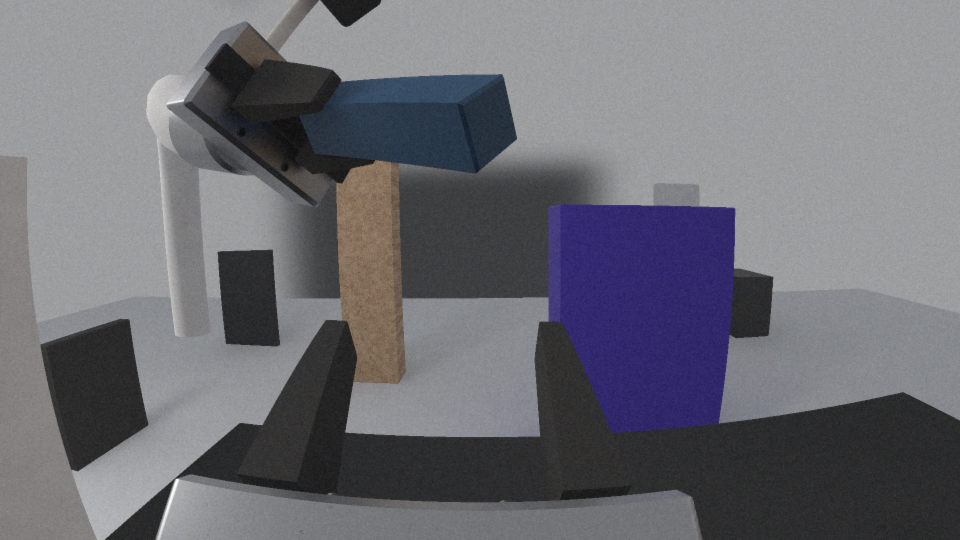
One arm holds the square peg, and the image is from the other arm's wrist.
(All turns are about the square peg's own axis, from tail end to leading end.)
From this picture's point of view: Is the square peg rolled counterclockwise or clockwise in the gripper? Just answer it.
clockwise
